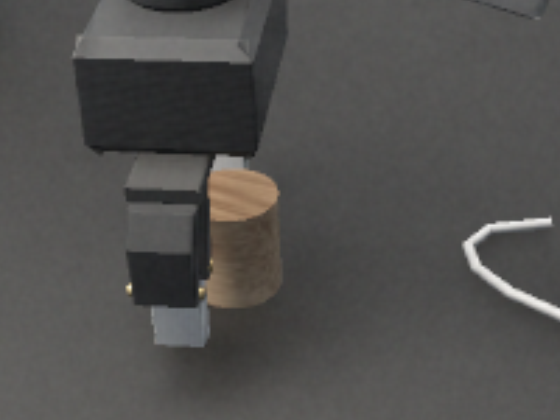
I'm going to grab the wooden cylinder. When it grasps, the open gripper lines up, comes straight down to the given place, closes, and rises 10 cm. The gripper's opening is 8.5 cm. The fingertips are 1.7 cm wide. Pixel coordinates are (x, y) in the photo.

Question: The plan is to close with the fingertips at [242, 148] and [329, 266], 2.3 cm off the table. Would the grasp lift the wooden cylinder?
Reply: No.
